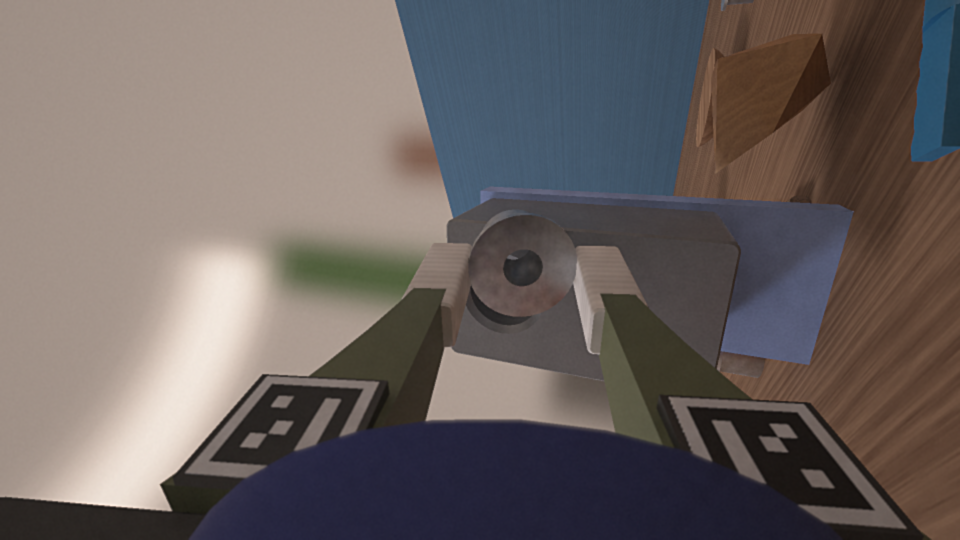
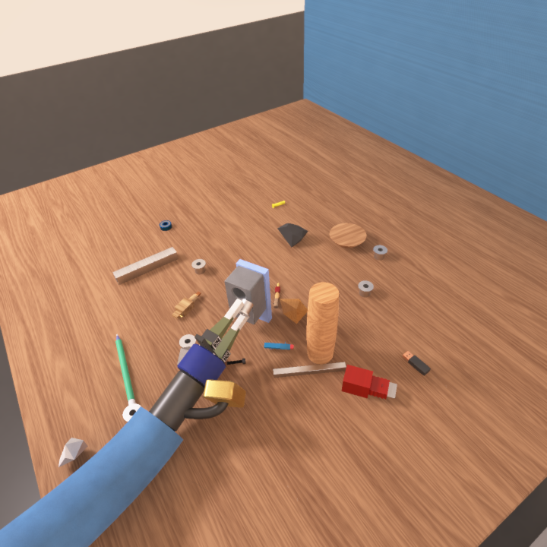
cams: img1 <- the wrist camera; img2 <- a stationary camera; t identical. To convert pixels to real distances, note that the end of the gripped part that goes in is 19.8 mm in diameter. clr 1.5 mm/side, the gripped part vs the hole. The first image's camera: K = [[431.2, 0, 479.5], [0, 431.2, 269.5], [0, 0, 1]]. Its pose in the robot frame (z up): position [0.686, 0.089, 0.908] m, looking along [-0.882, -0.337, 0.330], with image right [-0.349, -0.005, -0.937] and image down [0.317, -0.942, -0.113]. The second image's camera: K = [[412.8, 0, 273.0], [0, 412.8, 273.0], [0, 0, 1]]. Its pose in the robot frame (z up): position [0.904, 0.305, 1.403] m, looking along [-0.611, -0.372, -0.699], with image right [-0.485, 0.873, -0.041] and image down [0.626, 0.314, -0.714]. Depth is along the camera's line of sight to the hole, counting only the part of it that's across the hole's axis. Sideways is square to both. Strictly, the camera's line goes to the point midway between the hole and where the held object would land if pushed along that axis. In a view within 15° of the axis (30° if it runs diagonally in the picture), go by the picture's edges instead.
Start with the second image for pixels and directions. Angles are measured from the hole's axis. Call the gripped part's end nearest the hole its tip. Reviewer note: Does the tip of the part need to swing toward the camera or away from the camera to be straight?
The tip needs to swing 21.1° away from the camera.
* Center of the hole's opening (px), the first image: (501, 294)
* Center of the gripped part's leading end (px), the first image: (514, 243)
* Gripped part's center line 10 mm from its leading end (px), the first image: (518, 255)
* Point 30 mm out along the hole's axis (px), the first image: (465, 338)
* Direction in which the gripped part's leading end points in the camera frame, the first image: [-0.04, -0.37, 0.93]
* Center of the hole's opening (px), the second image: (238, 294)
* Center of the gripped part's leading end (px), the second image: (247, 302)
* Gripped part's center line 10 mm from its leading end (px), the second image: (244, 307)
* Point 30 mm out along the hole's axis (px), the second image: (227, 307)
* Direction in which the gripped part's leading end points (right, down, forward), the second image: [0.46, -0.84, 0.28]
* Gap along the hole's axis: 0.0039 m
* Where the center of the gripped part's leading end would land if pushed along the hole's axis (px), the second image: (249, 300)
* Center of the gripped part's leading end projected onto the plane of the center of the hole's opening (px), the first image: (517, 239)

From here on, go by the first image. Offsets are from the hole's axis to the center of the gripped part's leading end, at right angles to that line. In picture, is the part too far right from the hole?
Yes

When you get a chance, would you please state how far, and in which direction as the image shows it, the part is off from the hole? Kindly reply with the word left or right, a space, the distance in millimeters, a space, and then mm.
right 4.5 mm

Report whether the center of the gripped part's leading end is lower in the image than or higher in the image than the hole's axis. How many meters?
0.0181 m higher

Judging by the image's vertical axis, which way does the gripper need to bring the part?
Down
